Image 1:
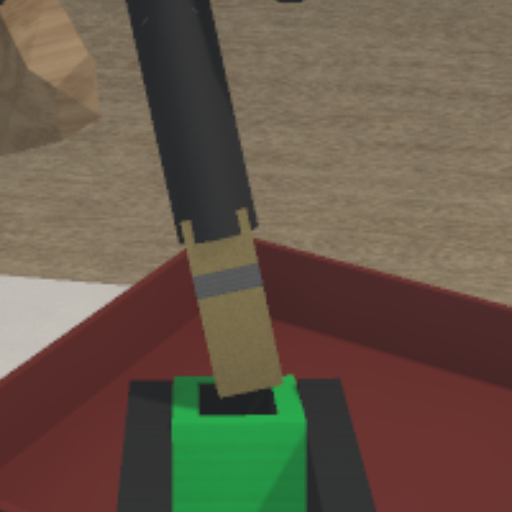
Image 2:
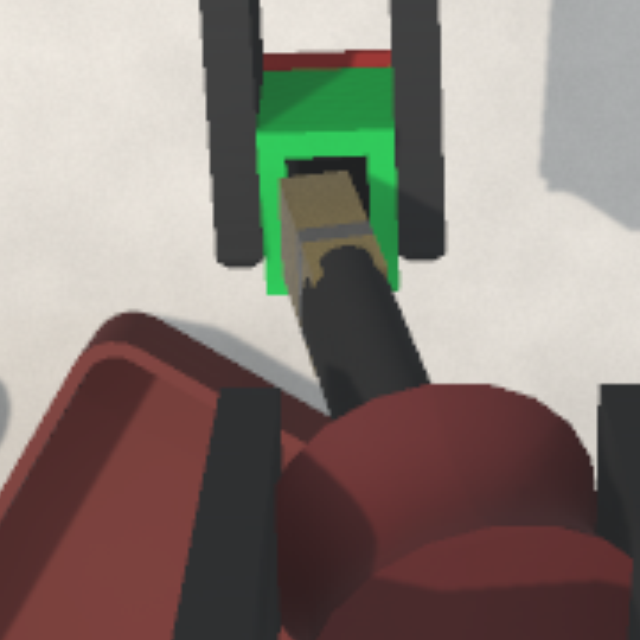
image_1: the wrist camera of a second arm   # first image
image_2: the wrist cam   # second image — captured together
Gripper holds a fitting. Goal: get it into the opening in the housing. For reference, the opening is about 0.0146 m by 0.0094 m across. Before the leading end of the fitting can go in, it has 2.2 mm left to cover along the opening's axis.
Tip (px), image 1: (250, 381)
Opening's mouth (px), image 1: (236, 398)
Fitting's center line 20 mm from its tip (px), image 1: (217, 231)
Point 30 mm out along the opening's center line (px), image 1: (235, 168)
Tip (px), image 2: (313, 221)
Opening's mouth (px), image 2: (329, 213)
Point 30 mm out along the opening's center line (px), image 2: (324, 333)
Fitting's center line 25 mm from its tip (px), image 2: (355, 334)
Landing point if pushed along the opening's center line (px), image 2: (313, 213)
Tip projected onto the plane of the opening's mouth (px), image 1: (250, 398)
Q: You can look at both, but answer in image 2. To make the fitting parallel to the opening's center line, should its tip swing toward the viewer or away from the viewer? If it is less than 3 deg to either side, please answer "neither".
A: Away
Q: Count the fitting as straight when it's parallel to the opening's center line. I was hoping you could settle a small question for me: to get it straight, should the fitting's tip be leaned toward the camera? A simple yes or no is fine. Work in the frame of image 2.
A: No
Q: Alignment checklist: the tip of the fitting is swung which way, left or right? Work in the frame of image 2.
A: left
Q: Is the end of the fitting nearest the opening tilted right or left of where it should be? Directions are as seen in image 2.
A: left
